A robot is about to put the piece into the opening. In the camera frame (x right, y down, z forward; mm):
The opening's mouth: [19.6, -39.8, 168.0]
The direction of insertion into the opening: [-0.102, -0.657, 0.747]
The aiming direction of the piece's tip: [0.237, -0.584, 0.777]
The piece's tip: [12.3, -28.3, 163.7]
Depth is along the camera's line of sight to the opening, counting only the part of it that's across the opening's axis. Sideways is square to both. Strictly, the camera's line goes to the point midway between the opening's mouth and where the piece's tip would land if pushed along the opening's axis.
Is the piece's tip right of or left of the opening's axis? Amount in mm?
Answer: Left, 10 mm
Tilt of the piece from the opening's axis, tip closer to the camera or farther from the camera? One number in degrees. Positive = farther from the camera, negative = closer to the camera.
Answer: 11
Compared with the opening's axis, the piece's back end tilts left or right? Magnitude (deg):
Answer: Left, 17°
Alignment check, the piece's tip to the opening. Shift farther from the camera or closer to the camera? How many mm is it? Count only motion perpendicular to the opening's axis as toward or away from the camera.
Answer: Closer, 3 mm
